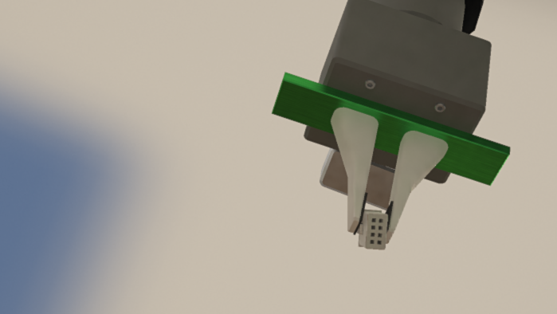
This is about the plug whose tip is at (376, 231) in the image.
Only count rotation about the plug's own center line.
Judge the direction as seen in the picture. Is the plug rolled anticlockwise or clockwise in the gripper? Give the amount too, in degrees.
14 degrees anticlockwise

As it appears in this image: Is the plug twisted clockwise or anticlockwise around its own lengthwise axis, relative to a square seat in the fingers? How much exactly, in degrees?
14 degrees anticlockwise

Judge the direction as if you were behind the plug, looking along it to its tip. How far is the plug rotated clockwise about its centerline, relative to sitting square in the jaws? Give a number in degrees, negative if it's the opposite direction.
14

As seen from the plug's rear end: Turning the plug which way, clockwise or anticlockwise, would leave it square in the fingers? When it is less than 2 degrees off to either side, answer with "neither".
Anticlockwise
